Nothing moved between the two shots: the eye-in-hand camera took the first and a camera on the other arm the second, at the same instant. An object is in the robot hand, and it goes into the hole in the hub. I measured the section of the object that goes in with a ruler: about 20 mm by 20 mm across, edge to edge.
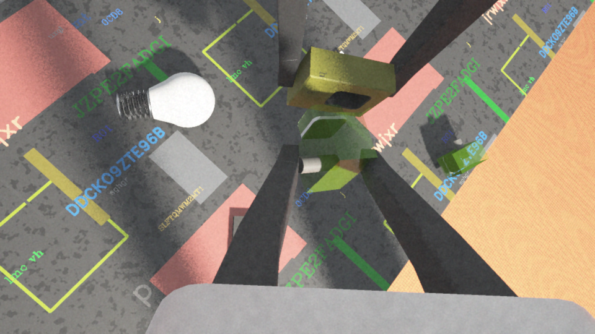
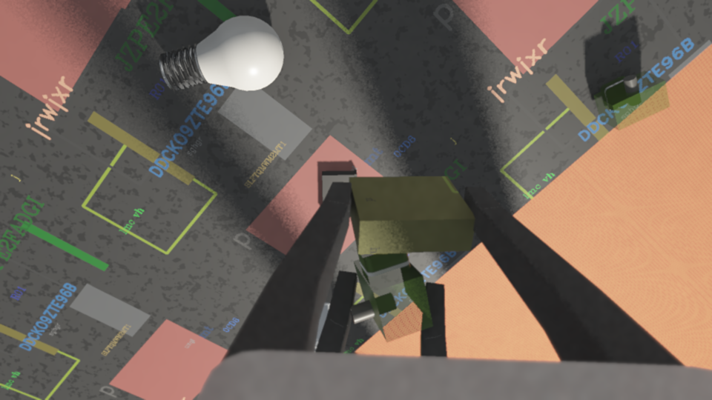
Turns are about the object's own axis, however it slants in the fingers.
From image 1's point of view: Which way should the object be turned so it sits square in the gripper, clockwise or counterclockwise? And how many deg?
22 degrees counterclockwise
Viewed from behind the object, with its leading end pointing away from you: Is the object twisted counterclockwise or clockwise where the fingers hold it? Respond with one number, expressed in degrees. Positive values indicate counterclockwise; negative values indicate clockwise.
-22
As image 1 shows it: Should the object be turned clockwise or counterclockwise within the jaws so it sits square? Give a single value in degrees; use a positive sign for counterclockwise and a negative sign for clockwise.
22
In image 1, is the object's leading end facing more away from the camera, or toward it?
Away
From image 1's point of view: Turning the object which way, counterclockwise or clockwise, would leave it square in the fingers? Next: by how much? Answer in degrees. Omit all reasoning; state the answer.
22 degrees counterclockwise
